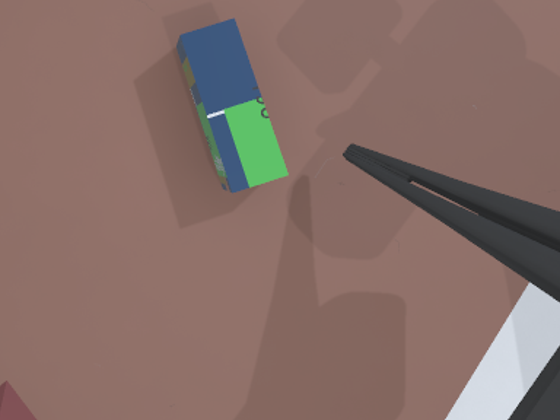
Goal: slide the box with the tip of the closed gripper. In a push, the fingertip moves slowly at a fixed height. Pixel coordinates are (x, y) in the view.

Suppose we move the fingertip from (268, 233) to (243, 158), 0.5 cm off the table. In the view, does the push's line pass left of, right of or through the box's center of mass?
Through it

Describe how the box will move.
It slides along with almost no turn.
